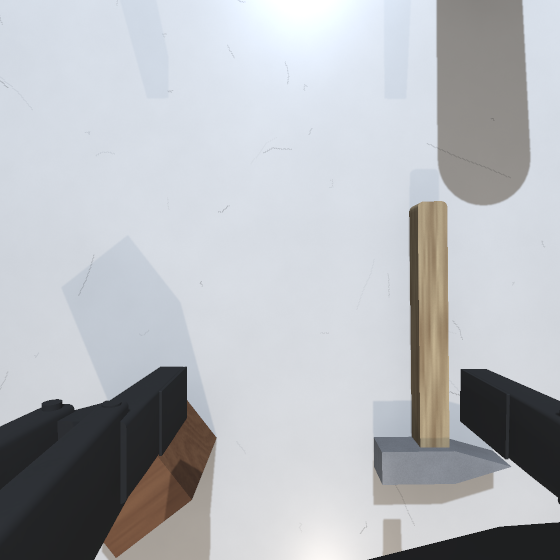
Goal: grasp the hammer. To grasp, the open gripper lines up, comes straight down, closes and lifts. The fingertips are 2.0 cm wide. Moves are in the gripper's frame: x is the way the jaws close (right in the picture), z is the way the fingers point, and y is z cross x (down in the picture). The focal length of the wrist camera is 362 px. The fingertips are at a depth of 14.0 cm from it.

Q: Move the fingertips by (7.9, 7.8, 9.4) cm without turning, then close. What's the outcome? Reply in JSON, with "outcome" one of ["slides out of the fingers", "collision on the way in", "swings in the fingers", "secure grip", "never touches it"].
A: {"outcome": "secure grip"}

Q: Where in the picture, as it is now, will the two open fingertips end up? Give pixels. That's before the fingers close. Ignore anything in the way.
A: (347, 465) and (510, 467)

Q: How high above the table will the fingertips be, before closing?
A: 0.6 cm

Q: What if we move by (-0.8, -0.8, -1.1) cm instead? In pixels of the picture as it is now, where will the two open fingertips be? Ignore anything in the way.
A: (157, 380) and (454, 383)

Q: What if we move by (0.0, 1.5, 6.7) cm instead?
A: (217, 379) and (402, 381)
